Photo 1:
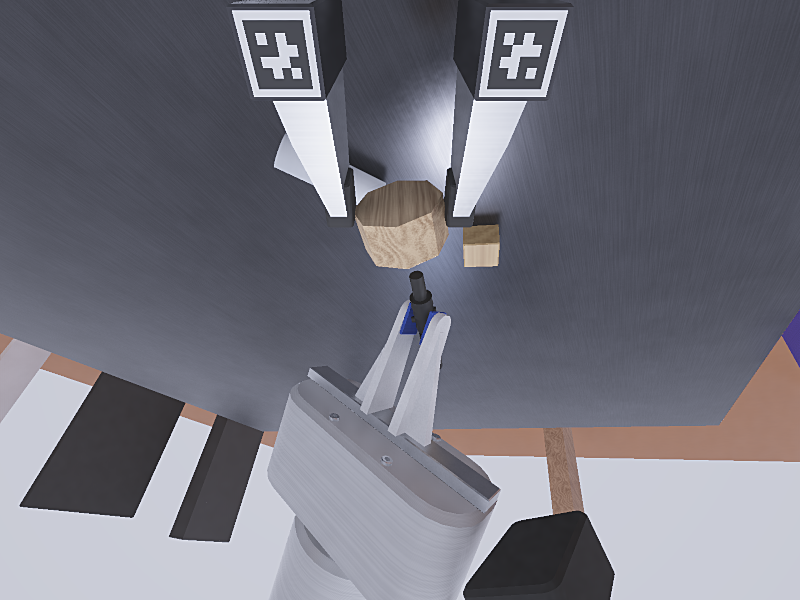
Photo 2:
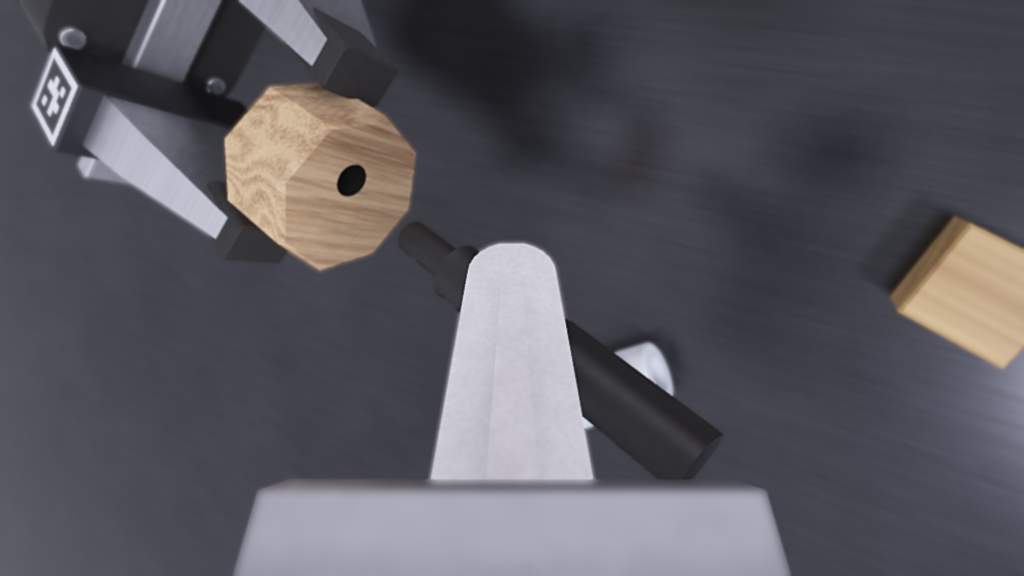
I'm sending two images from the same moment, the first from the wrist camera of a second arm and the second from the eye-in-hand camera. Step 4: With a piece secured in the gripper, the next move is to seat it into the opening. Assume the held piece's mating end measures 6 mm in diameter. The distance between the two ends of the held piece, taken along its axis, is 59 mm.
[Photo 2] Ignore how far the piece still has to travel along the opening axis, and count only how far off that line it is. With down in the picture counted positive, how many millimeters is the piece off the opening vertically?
1.8 mm
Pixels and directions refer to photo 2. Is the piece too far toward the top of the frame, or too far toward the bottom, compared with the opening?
Too far toward the bottom
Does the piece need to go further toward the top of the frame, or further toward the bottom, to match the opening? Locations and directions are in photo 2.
Further toward the top
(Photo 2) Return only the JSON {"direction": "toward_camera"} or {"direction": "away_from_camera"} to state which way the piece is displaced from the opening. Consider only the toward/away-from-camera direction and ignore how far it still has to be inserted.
{"direction": "away_from_camera"}
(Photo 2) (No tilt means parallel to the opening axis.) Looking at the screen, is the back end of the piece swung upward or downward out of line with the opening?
downward
